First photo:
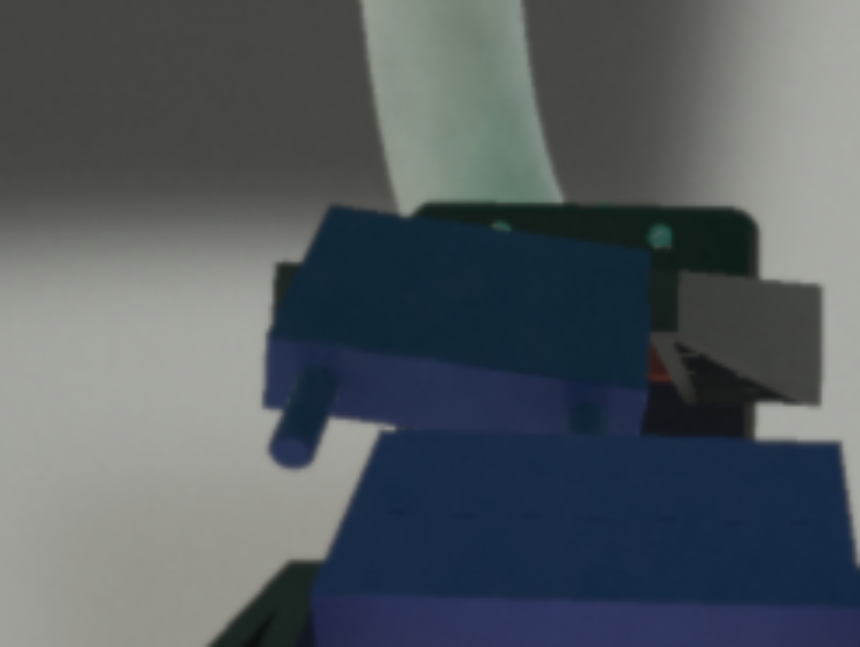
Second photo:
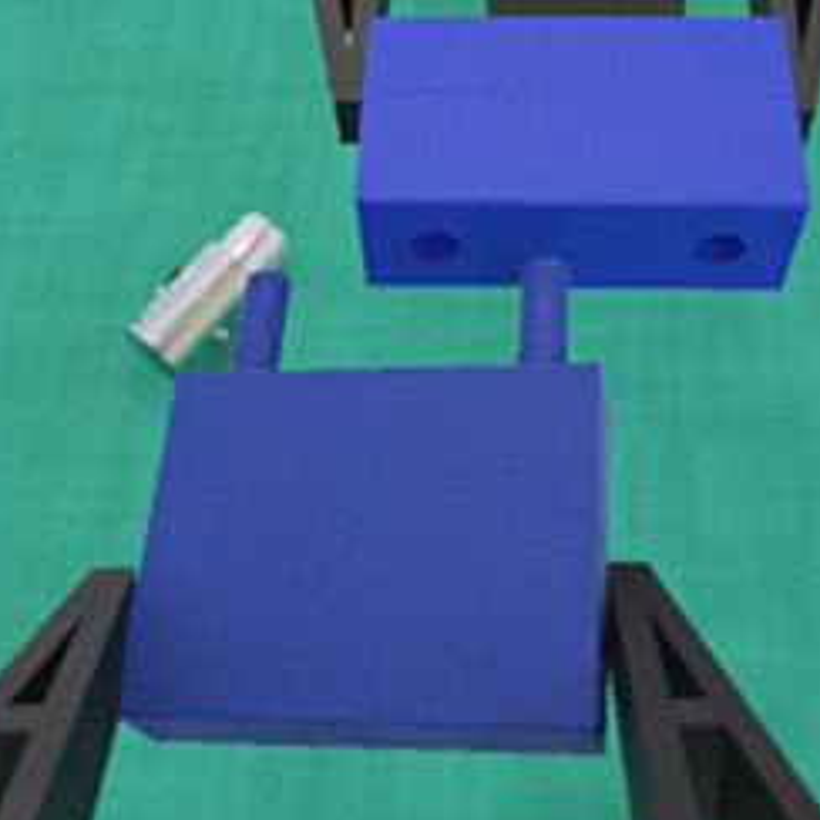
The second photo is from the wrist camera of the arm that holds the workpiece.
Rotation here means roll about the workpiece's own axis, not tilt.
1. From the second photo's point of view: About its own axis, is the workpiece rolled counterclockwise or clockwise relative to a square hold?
counterclockwise
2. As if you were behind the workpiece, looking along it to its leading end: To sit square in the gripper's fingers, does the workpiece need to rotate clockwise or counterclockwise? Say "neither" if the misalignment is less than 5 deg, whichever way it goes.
clockwise
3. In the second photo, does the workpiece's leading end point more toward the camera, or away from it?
away
